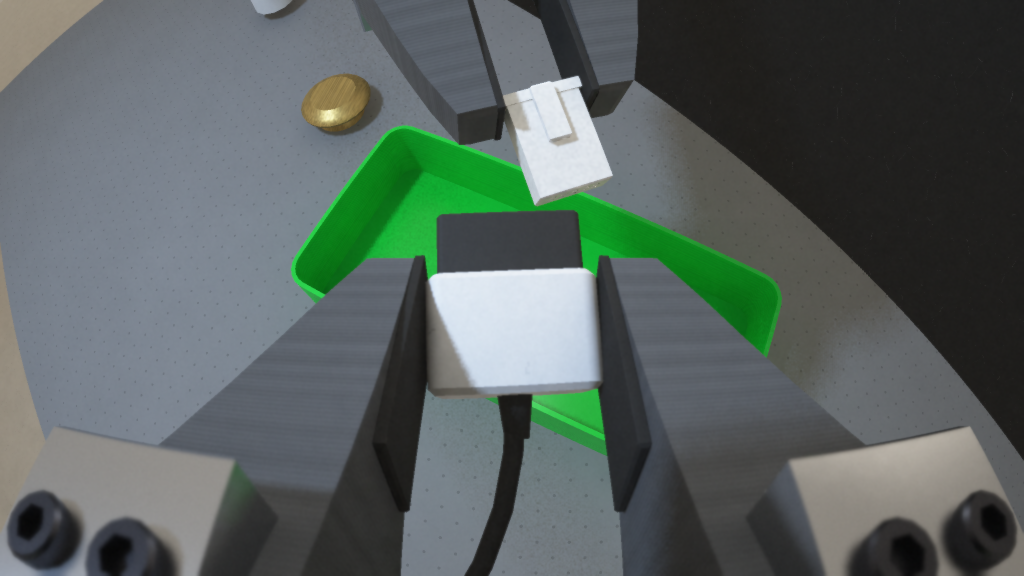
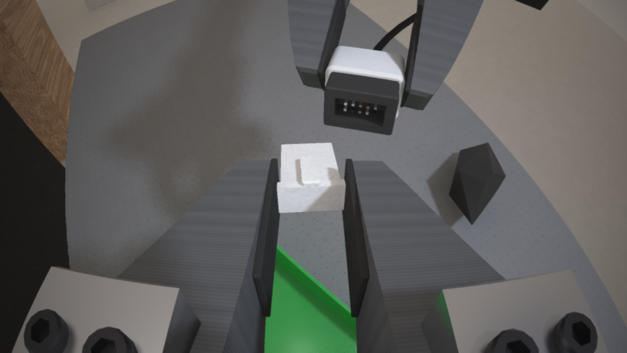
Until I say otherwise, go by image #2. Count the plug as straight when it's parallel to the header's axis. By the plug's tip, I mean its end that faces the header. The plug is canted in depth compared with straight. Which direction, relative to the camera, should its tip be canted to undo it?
Toward the camera

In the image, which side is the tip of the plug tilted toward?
Left

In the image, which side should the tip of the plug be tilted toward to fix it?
Right

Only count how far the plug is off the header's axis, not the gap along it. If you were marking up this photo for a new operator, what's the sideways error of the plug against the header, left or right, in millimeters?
Left, 10.4 mm

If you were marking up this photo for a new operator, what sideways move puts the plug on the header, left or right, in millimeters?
Right, 10.4 mm

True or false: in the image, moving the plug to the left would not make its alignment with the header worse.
False

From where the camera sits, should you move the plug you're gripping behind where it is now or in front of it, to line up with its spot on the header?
In front

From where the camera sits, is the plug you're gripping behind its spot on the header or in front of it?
Behind

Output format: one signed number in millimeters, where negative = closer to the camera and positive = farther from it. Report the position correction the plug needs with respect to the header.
-10.8
